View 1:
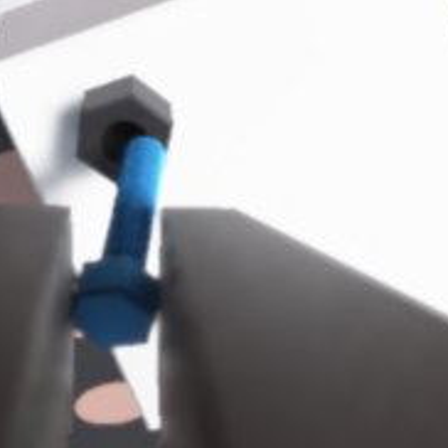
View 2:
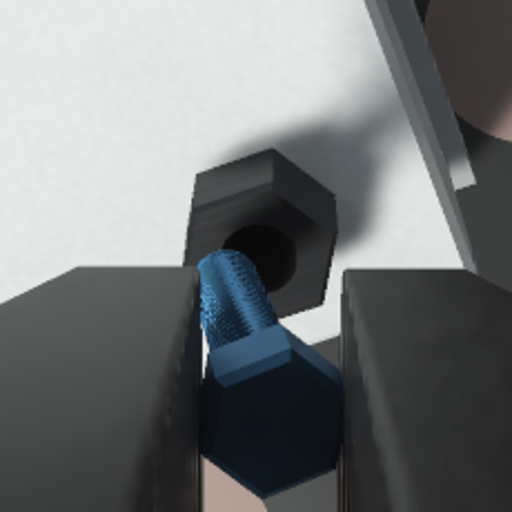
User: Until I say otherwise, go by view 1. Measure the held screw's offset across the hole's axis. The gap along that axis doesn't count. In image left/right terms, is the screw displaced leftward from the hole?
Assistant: No
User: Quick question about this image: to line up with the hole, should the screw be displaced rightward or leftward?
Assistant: It should be displaced leftward.
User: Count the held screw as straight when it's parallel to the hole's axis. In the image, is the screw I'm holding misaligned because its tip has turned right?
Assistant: Yes
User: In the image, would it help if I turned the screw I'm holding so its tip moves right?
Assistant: No
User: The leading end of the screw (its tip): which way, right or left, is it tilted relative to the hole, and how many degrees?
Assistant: Right, 9°
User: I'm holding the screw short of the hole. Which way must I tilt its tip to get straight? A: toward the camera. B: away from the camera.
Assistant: B
